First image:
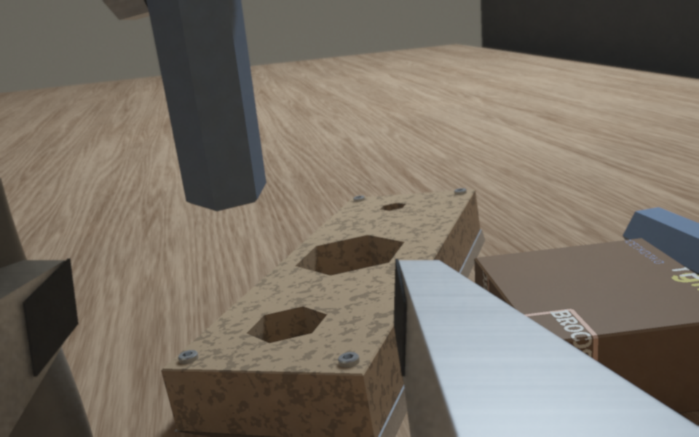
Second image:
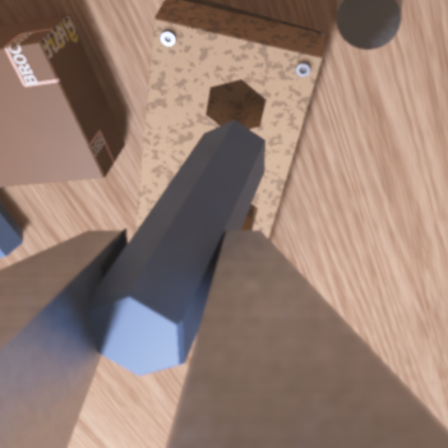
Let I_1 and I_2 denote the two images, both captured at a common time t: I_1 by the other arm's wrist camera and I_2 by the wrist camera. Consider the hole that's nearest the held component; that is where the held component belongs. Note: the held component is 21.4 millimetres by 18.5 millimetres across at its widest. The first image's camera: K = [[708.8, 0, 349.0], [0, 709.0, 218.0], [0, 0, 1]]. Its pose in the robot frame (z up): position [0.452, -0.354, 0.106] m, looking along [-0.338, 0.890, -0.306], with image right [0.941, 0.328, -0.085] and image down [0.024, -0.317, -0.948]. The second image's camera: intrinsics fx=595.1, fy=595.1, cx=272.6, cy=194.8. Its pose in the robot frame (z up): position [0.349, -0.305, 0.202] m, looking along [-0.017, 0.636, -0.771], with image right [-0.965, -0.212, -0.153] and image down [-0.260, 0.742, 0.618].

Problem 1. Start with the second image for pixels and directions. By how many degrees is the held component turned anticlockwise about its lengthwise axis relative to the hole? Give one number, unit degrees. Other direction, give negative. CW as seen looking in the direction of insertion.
11
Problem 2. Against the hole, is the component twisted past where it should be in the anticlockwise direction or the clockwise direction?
anticlockwise
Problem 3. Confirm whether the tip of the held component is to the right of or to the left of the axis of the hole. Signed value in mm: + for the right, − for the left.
3
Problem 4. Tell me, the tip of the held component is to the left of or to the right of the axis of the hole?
right
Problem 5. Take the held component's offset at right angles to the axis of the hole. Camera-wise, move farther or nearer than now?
Farther
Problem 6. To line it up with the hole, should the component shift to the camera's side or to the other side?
the other side
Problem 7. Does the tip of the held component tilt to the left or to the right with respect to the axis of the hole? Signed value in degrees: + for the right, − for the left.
8
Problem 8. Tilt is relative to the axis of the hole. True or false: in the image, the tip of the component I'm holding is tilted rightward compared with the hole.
True
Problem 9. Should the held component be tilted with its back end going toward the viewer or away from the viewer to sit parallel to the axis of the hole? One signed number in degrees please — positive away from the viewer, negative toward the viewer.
8
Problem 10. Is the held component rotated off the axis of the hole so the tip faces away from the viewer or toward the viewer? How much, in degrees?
8 degrees away
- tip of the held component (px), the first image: x=227, y=194
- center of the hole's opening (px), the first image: x=287, y=323
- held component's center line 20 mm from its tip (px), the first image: x=215, y=121
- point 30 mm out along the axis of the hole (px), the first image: x=266, y=225
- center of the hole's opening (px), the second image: x=235, y=107
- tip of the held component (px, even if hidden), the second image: x=235, y=151
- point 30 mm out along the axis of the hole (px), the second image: x=224, y=155
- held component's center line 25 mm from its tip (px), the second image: x=212, y=192
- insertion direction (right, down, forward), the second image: [0.07, -0.64, 0.77]
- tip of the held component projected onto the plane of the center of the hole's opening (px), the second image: x=249, y=81
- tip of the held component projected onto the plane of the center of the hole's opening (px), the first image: x=260, y=342
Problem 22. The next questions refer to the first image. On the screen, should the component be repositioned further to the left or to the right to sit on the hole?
It should be repositioned further to the right.
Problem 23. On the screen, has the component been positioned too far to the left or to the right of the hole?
It has been positioned too far to the left.
